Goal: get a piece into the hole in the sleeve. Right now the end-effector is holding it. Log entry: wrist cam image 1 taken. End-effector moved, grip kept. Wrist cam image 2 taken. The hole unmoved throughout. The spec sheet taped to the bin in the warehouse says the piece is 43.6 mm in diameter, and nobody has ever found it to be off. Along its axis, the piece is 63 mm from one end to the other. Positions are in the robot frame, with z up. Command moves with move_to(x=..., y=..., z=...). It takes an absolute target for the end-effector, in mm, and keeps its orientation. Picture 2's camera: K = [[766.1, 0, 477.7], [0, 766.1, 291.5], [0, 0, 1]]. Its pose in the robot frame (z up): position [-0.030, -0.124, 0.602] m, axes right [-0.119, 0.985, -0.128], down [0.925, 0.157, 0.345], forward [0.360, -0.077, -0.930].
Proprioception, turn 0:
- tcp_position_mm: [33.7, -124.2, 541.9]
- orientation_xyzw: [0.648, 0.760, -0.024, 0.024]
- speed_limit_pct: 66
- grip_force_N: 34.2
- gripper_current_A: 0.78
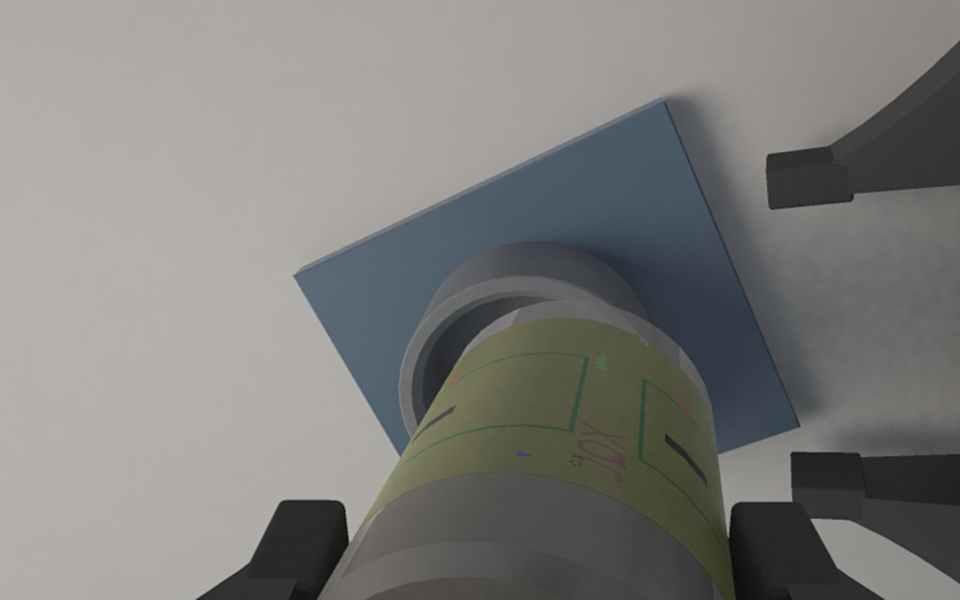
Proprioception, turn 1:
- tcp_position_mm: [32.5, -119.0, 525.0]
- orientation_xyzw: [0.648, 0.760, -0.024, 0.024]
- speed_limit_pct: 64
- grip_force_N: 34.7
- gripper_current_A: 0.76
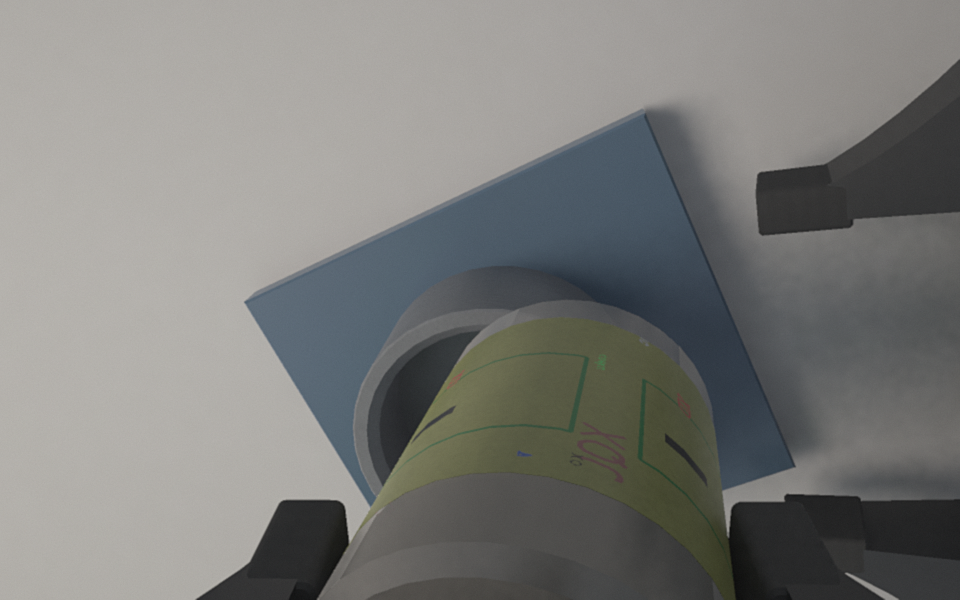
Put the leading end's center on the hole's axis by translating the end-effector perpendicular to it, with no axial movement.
move_to(x=48.6, y=-132.1, z=525.0)
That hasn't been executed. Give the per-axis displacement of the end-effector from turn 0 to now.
[-1.2, 5.2, -16.9]
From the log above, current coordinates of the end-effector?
[32.5, -119.0, 525.0]
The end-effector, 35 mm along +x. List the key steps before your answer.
Now at [32.5, -119.0, 525.0]
Move by [35.0, 0.0, 0.0]
x: 32.5 + 35.0 = 67.5
y: -119.0 + 0.0 = -119.0
z: 525.0 + 0.0 = 525.0
Answer: move_to(x=67.5, y=-119.0, z=525.0)
